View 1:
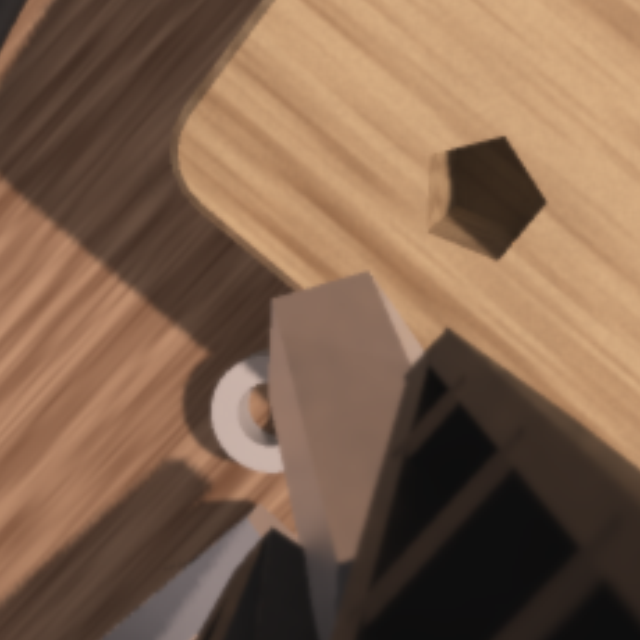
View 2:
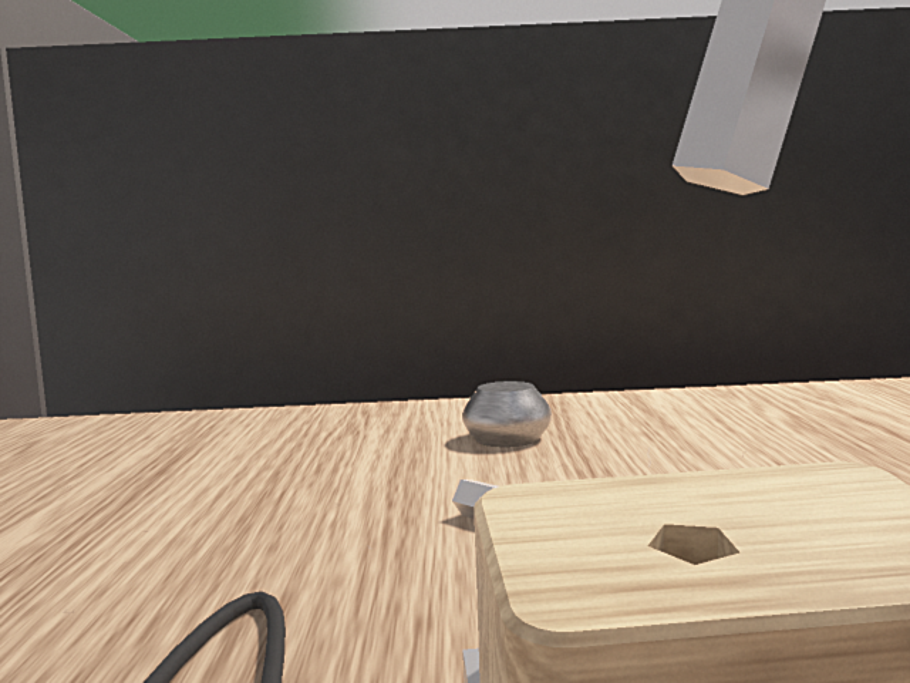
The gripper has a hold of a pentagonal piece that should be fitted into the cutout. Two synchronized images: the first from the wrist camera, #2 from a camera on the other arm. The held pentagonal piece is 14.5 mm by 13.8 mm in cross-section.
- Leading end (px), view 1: (338, 347)
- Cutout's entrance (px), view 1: (481, 197)
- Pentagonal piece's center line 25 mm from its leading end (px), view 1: (374, 453)
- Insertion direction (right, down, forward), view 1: [0.21, -0.22, 0.95]
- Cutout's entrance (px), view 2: (692, 542)
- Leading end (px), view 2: (718, 180)
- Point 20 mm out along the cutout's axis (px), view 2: (696, 435)
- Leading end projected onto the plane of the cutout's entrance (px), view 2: (704, 553)
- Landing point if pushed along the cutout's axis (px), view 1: (463, 225)

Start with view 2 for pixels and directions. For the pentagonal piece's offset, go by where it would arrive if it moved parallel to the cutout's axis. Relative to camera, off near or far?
Near

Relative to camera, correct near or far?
Far

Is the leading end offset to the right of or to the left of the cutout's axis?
Right

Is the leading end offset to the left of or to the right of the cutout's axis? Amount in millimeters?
Right, 2.0 mm

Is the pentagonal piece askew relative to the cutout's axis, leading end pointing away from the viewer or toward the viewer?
Toward

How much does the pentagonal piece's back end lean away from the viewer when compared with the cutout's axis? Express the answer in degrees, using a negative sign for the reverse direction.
15

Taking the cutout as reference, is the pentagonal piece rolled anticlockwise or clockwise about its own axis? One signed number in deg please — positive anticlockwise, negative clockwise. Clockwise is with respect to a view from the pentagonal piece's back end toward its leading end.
-1

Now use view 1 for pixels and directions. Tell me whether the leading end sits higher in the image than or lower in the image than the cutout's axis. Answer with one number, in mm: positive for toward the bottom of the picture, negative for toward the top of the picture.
3.6

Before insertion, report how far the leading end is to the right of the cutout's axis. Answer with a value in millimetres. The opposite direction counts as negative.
-2.1

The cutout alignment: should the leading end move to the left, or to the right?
Right
